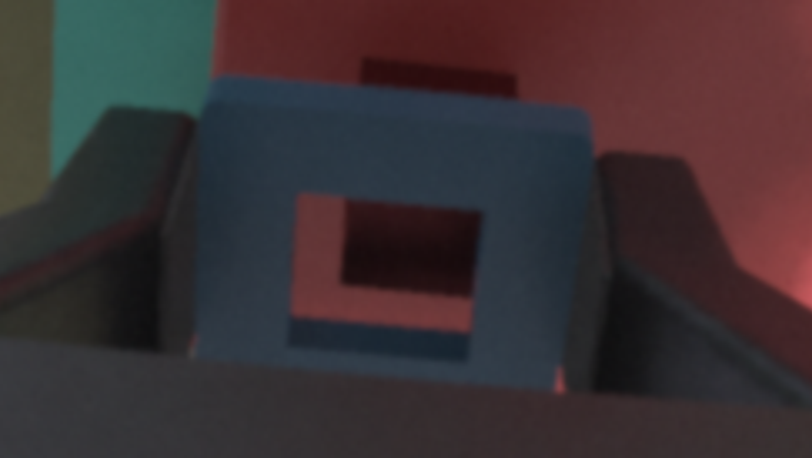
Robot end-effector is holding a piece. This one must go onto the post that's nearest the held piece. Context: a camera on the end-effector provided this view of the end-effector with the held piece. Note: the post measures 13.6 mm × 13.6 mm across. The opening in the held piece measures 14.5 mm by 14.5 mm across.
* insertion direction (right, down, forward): [-0.01, -0.54, 0.84]
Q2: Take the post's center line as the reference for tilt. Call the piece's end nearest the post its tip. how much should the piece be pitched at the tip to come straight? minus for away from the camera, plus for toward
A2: +3°
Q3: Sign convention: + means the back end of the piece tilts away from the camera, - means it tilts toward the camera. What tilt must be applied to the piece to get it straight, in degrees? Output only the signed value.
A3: +3
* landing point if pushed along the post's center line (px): (387, 211)
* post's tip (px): (429, 229)
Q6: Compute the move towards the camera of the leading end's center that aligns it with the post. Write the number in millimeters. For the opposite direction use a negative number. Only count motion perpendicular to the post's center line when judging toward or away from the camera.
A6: -2
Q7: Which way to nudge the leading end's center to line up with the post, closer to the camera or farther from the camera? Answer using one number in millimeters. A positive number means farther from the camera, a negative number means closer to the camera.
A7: 2
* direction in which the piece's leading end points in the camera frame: [0.03, -0.50, 0.87]
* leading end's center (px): (386, 249)
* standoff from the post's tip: 5 mm
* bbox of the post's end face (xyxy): [338, 151, 524, 302]
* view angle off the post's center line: 36 degrees
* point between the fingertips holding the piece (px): (388, 232)
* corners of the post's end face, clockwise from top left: (355, 151), (524, 169), (499, 302), (338, 285)
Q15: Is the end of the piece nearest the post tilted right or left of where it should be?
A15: right
